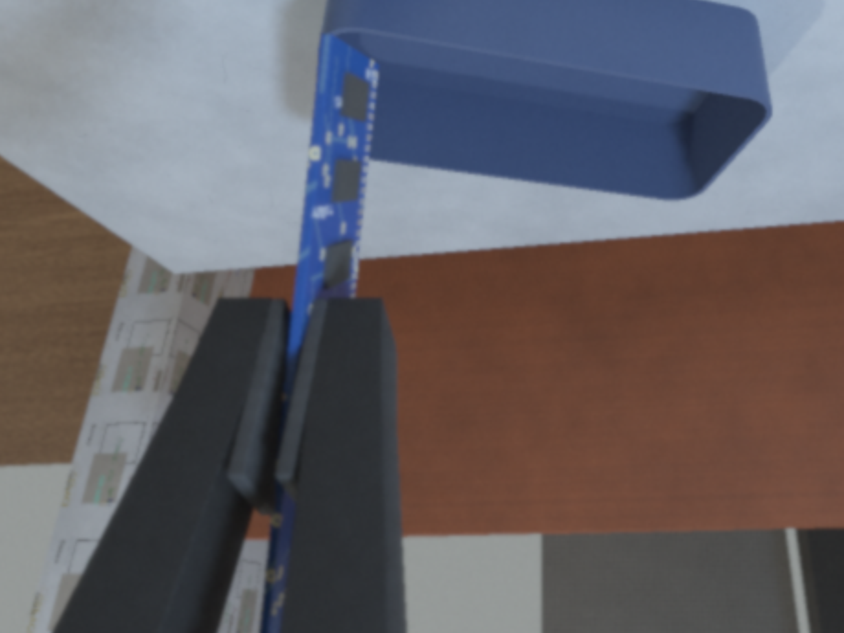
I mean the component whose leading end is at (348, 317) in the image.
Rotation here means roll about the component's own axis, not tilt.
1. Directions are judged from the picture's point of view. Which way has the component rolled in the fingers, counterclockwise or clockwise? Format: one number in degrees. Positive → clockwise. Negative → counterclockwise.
6

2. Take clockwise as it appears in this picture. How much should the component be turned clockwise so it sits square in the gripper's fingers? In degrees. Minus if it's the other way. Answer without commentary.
-6

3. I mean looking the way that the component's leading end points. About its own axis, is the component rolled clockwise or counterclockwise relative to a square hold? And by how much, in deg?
clockwise, 6°

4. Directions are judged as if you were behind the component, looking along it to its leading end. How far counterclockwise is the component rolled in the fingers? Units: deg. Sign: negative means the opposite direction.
-6
